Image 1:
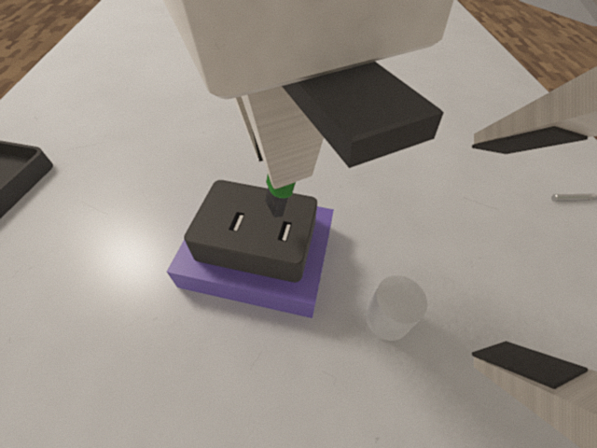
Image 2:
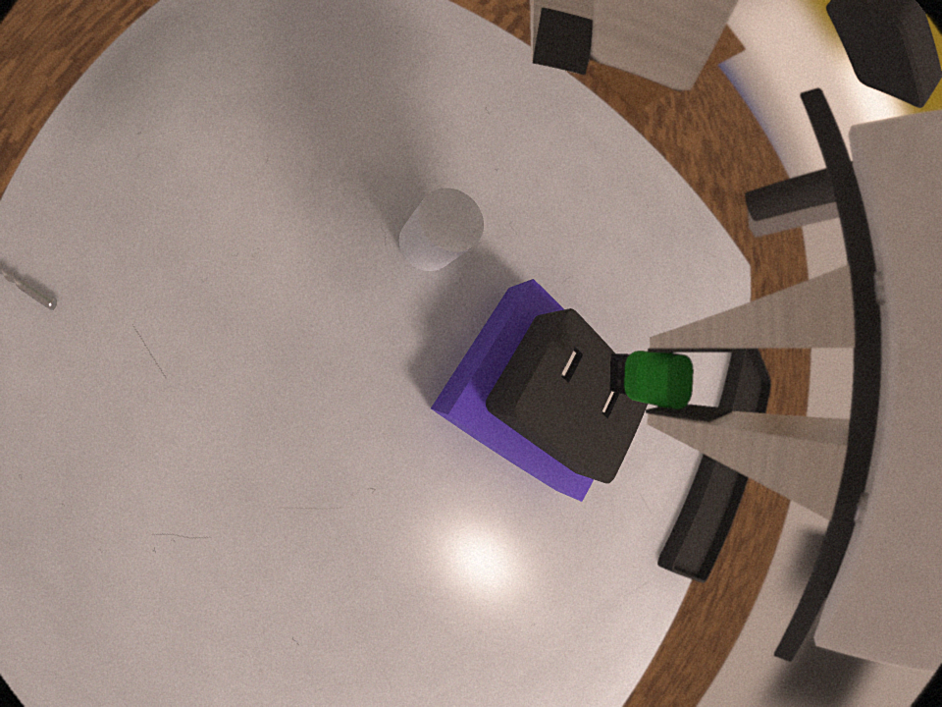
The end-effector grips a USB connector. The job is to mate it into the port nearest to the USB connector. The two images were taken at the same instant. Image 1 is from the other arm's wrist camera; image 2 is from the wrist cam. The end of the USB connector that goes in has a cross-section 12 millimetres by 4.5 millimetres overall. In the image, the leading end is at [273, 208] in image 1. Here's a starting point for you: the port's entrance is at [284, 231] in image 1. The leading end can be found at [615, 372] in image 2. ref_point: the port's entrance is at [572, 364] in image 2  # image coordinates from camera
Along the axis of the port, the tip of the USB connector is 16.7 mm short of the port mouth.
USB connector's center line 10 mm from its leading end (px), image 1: [277, 191]
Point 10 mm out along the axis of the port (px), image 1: [284, 218]
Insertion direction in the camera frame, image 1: [-0.03, 0.61, 0.79]
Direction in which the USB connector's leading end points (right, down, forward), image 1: [-0.25, 0.71, 0.65]
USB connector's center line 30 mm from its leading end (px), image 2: [678, 381]
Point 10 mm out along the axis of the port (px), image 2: [592, 364]
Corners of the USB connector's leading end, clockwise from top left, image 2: [610, 353], [621, 353], [620, 390], [609, 391]
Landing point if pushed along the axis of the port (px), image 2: [581, 371]
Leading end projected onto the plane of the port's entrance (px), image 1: [275, 229]
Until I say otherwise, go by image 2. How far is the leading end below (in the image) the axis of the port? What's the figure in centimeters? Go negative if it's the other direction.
0.25
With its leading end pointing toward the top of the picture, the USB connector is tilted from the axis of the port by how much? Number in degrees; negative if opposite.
4
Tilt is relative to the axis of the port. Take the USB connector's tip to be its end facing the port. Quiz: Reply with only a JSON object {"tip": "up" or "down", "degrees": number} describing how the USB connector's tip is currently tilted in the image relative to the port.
{"tip": "up", "degrees": 4}
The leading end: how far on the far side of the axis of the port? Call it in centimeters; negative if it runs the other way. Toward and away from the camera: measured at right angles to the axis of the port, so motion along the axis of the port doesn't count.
0.43
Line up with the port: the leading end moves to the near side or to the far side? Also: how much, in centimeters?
Near side, 0.43 cm
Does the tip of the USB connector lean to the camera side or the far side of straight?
It leans to the far side, by 15°.
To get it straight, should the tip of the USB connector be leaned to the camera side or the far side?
Lean it 15° to the camera side.
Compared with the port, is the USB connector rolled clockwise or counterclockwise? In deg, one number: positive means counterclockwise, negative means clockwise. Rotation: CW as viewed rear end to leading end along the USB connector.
36
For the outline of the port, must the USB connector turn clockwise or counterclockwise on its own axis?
Clockwise
